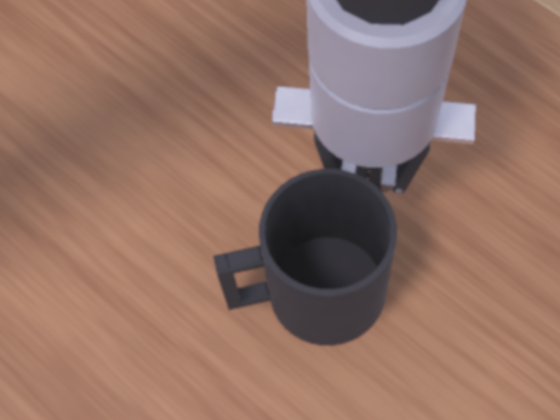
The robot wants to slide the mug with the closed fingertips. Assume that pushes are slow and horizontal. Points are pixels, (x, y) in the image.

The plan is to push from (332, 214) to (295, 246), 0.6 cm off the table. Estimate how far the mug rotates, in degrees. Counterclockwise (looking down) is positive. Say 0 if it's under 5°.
17
